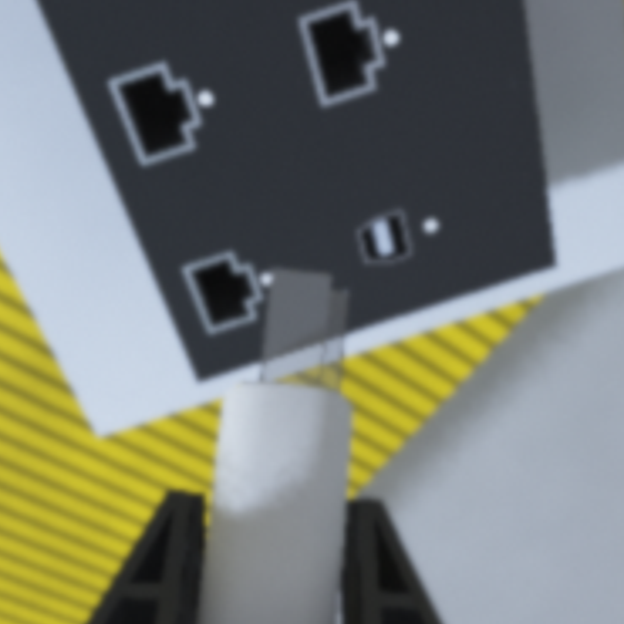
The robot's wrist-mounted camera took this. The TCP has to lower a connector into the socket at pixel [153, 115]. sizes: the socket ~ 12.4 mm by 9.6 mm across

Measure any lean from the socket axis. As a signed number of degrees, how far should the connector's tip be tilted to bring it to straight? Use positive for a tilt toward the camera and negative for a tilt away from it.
-29°
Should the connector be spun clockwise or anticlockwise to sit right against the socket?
anticlockwise
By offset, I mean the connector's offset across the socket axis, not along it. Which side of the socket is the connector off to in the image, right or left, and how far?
Right, 13.1 mm
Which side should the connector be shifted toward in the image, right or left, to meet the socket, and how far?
Left, 13.1 mm
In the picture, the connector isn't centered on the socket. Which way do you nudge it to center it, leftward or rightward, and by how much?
Leftward, 13.1 mm
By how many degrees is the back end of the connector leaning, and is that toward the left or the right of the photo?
18°, toward the left.
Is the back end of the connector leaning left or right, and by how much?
Left, 18°
